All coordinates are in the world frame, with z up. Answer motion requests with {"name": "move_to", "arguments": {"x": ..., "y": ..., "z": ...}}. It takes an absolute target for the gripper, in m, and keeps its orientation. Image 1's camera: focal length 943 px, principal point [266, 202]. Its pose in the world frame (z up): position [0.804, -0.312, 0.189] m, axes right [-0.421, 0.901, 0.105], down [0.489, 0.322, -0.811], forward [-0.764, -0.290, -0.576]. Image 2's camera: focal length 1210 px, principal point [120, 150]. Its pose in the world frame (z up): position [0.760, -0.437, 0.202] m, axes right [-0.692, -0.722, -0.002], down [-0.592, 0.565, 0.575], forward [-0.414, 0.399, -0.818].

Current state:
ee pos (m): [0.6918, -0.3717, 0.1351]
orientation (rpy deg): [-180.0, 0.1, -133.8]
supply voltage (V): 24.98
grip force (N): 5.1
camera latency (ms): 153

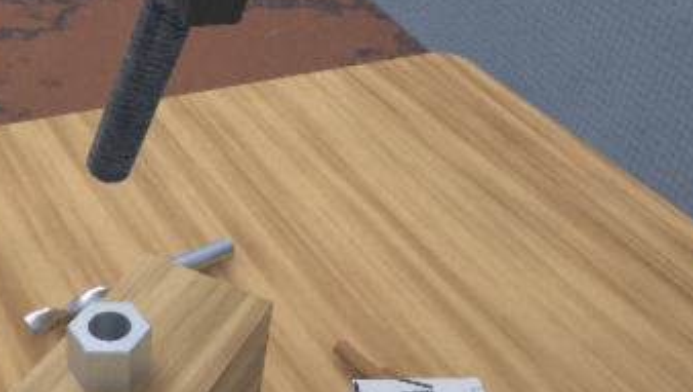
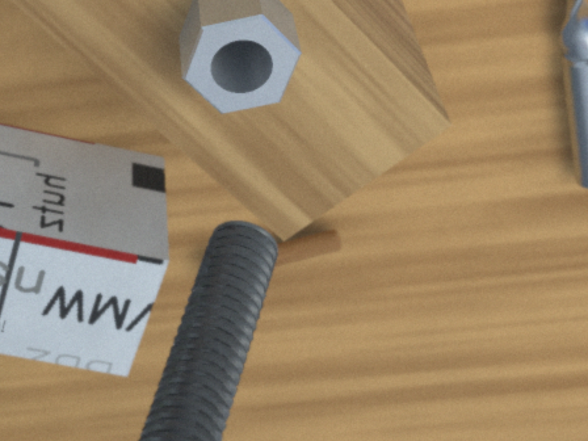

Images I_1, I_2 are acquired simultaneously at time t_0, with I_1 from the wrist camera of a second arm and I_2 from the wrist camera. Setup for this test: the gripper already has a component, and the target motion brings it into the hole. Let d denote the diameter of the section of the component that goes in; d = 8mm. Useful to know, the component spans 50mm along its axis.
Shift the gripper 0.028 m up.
{"name": "move_to", "arguments": {"x": 0.6918, "y": -0.3717, "z": 0.1631}}
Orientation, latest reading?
[-180.0, 0.1, -133.8]
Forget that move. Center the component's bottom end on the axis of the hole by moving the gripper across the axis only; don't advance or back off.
{"name": "move_to", "arguments": {"x": 0.6888, "y": -0.3729, "z": 0.1351}}
